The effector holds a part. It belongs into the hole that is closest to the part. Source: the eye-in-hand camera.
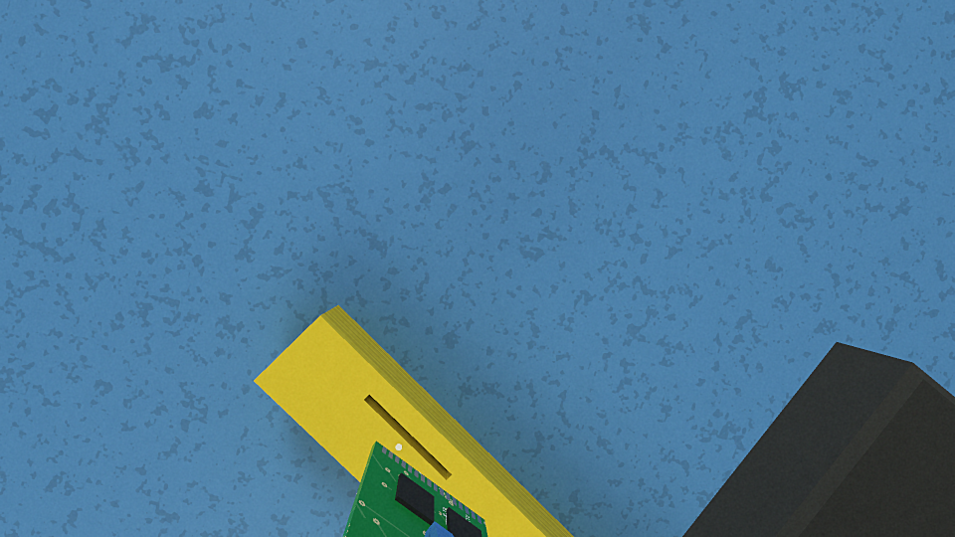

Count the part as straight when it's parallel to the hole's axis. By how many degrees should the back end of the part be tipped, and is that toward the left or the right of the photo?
2°, toward the left.

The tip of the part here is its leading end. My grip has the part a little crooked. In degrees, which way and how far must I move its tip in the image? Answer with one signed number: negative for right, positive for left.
-2°

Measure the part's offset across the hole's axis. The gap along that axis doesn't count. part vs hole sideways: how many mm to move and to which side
7.7 mm, left

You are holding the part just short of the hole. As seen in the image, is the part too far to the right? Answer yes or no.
Yes

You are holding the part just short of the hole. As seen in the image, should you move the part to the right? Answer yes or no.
No

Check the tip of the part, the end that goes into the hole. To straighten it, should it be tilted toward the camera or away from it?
Toward the camera

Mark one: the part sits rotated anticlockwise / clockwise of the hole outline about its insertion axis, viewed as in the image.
anticlockwise
